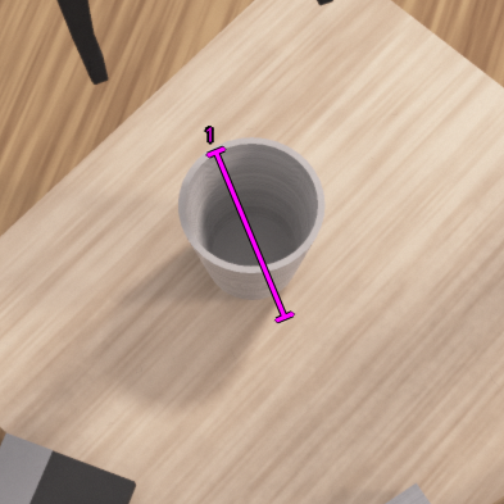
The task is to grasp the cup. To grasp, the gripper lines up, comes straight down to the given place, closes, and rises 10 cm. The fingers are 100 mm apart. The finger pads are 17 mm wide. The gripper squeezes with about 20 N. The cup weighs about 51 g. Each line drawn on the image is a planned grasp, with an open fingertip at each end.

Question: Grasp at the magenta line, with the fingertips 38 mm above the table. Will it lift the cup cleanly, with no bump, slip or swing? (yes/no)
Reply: yes
